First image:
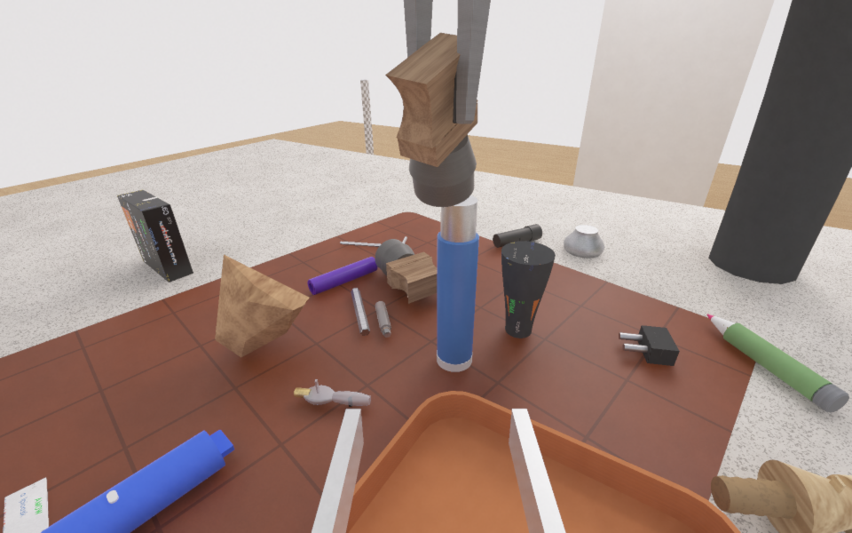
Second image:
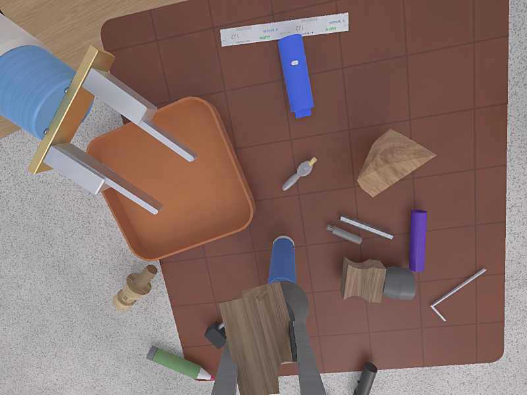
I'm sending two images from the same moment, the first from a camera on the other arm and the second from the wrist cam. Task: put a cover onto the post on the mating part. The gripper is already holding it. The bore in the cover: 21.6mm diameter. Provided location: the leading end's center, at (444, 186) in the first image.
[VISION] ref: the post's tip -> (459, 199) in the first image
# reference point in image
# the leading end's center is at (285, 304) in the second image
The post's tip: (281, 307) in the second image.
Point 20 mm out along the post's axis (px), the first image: (460, 163)
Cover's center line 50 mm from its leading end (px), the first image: (436, 96)
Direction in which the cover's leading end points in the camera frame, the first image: [0.09, 0.63, 0.77]
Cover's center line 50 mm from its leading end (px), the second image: (260, 332)
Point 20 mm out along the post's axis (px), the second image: (280, 326)
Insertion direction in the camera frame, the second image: [0.09, -0.21, 0.97]
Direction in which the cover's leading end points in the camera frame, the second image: [0.33, 0.09, 0.94]
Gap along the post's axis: 8.1 mm
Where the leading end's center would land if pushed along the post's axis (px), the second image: (285, 297)
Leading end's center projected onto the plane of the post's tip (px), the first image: (443, 201)
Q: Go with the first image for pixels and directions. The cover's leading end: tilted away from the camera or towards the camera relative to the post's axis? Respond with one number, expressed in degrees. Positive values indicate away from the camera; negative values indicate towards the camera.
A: +22.4
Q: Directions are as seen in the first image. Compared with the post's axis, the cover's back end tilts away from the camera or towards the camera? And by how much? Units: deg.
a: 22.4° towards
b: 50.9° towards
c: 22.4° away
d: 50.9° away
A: a
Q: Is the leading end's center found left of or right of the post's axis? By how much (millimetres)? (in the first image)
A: Left, 8.3 mm
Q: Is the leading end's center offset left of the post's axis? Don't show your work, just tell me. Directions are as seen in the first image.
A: Yes
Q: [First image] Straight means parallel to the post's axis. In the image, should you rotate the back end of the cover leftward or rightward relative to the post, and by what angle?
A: Rightward, 3.6°
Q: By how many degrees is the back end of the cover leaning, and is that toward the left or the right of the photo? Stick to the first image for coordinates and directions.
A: 3.6°, toward the left.
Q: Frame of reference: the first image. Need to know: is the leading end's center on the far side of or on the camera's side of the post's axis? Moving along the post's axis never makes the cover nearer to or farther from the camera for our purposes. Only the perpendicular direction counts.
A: Camera's side
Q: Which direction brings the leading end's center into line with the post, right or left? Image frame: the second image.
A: Left
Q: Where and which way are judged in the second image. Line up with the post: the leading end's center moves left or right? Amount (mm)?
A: Left, 3.0 mm
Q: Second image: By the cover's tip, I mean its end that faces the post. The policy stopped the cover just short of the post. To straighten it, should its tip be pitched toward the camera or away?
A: Its tip should be pitched toward the camera.
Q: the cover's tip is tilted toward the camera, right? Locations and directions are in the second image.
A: no
